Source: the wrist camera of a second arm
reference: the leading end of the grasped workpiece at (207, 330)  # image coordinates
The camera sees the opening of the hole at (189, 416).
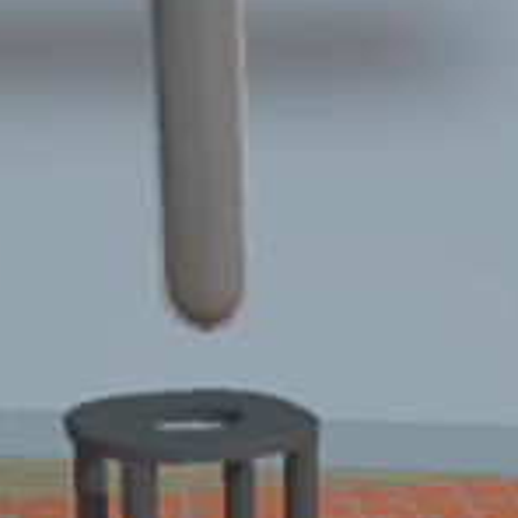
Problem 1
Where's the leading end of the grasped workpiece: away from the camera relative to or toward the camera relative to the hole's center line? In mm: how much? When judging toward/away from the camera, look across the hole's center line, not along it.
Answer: Can't tell exactly from this view: somewhere between 6.0 mm toward and 5.0 mm away. I'd look again from closer, or from another side.
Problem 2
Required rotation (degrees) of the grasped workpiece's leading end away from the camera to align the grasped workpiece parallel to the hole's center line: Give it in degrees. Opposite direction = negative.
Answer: 0
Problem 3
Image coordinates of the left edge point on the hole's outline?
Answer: (133, 417)
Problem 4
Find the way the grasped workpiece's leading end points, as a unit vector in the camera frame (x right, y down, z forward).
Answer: [0.02, 0.97, 0.25]
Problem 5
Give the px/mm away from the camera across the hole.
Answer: 1.5
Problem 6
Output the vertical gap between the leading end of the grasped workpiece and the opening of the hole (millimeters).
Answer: 12.4
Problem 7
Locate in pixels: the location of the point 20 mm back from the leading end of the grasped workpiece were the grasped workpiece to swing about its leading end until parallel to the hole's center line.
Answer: (204, 189)
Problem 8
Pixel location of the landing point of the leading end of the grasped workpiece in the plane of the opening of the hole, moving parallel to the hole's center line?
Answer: (209, 415)
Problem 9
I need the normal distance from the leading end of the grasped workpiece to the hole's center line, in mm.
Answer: 2.9
